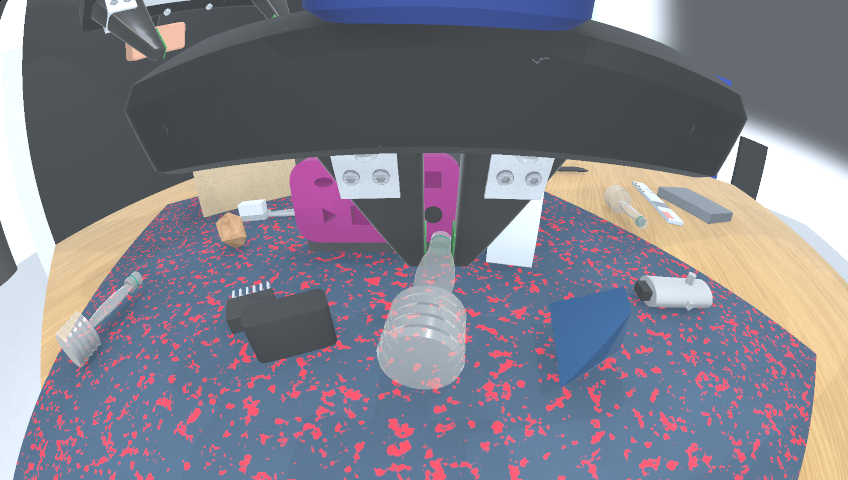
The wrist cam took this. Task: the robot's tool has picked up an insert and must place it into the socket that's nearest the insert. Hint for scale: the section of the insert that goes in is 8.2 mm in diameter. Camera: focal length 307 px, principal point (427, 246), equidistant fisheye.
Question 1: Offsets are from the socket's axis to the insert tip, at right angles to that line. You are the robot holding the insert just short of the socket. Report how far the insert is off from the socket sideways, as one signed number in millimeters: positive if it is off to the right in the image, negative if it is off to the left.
+3 mm
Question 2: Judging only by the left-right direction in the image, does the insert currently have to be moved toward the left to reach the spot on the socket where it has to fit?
Yes
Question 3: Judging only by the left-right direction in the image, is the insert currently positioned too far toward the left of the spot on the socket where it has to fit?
No
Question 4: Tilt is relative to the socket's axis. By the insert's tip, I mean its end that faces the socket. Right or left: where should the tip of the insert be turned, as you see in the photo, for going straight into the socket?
left
